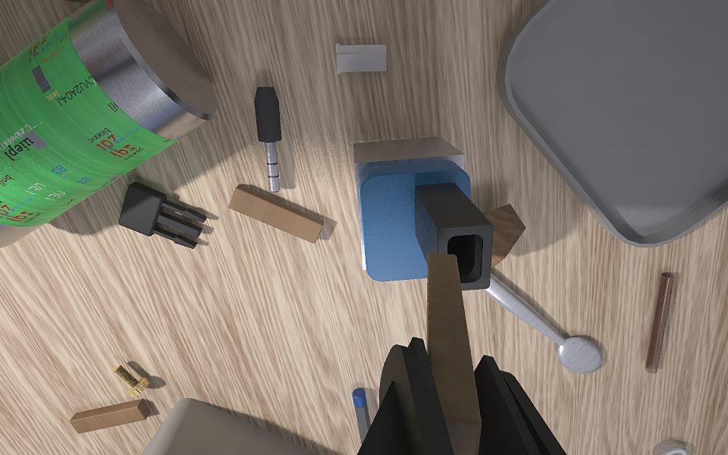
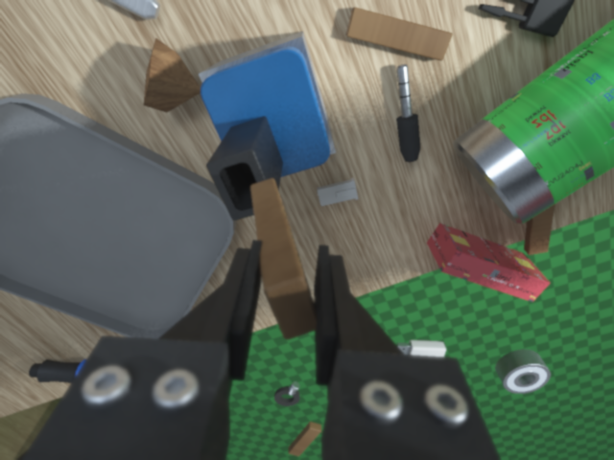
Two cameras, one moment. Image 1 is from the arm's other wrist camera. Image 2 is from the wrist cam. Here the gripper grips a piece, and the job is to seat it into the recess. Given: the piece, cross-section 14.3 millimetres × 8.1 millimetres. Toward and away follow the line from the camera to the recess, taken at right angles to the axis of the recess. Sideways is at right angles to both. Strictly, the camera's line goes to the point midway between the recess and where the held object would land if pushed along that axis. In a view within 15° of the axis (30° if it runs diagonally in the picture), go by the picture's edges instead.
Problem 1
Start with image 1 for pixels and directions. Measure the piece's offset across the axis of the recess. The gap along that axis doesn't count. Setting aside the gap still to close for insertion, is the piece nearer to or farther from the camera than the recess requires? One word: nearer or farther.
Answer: nearer
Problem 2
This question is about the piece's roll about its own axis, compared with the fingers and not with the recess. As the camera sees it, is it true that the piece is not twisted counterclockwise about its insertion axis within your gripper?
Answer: No
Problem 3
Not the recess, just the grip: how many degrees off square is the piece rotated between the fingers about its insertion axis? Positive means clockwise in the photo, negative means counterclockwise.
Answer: -21°
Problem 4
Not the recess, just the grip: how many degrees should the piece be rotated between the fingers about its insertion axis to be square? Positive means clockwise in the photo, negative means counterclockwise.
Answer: 21°
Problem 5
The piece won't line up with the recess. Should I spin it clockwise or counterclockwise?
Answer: Spin it 2° counterclockwise.
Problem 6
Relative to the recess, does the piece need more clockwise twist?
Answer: No.
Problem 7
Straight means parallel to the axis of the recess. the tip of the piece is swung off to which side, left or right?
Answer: right
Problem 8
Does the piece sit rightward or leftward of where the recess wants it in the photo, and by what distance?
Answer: Leftward, 8 mm
